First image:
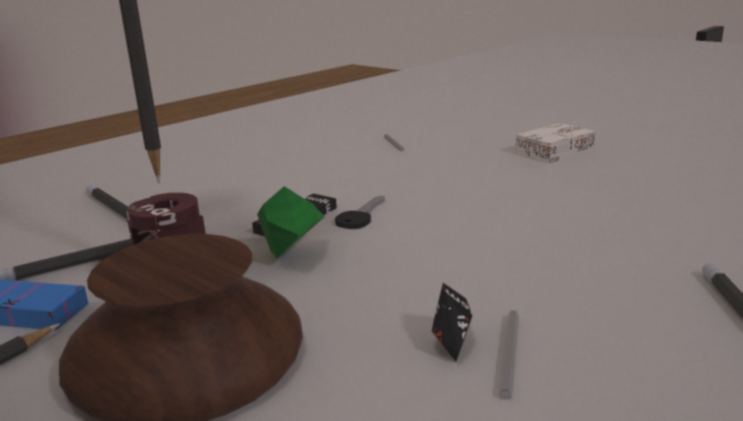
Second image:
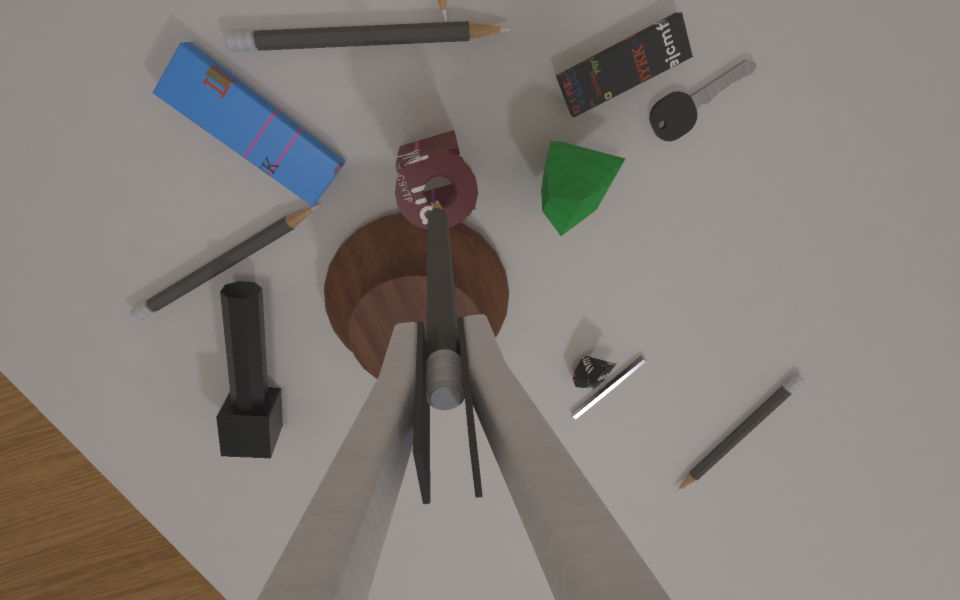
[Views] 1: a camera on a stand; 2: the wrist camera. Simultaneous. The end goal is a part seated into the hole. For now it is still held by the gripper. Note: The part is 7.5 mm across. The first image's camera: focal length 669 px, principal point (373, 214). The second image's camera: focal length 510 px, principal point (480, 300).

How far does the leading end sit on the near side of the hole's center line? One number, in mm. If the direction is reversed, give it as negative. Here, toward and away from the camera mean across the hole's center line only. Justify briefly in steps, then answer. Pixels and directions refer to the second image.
The second image: leading end at (437, 201), hole at (439, 192)
The first image: leading end at (159, 183), hole at (164, 203)
Let g be the gap along the axis, d the offset away from the second image's camera, and s the offset to the right in the second image
s ≈ -1.1 mm
In the second image it looks 3.4 mm out along the axis: 0.29 g + 0.96 d + 0.01 s = 3.4
In the first image it looks 9.7 mm out along the axis: 0.94 g - 0.33 d + 0.06 s = 9.7
Solving: g = 10.5 mm, d = 0.4 mm
=> -0.4
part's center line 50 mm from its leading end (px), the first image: (141, 80)
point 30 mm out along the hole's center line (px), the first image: (154, 144)
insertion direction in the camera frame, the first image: [0.04, 0.93, 0.38]
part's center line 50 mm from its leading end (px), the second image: (439, 253)
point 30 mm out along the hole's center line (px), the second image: (441, 217)
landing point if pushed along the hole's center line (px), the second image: (436, 193)
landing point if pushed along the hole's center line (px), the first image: (162, 204)
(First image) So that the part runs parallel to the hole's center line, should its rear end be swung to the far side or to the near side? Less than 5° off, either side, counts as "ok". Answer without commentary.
ok
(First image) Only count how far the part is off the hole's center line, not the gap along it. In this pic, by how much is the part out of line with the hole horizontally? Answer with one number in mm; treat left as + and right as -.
+1.0 mm
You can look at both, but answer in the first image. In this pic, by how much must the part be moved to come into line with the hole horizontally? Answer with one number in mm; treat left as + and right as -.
-1.0 mm
